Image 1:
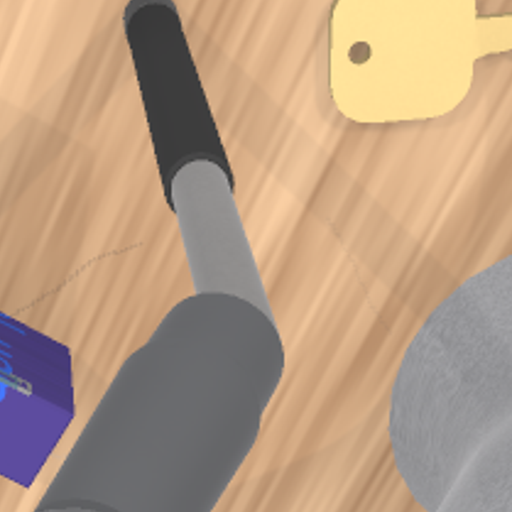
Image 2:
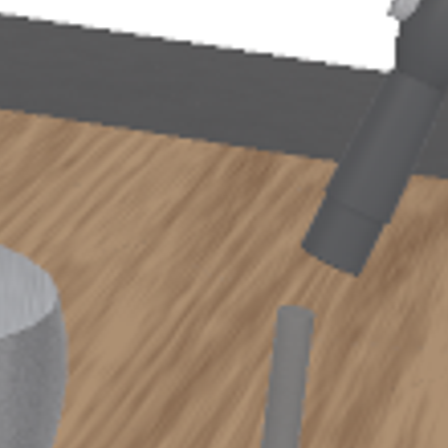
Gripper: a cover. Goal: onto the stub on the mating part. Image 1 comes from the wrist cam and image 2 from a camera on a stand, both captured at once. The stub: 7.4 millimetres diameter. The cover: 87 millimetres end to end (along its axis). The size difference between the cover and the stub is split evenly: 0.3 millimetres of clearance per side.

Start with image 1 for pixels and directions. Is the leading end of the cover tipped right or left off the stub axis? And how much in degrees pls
Right, 21°

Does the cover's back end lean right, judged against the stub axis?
No

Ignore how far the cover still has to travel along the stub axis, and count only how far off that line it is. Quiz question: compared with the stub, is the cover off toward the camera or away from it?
Toward it

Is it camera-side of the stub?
Yes.

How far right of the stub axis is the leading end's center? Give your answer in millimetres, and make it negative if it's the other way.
-3

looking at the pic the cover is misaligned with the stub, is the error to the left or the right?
to the left
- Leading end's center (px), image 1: (220, 352)
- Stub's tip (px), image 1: (246, 347)
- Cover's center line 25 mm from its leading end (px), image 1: (142, 478)
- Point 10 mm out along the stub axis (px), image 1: (257, 387)
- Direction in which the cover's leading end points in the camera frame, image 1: [0.35, -0.56, 0.75]
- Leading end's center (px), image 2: (329, 261)
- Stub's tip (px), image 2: (296, 311)
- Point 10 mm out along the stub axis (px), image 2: (302, 263)
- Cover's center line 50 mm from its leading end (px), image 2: (444, 29)
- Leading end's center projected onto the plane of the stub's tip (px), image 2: (322, 320)
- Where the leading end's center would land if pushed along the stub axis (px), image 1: (208, 306)

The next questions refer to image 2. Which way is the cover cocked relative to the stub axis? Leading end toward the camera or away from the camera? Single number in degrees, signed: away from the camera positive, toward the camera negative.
-10

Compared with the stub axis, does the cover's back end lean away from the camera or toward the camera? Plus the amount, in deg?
Away, 10°
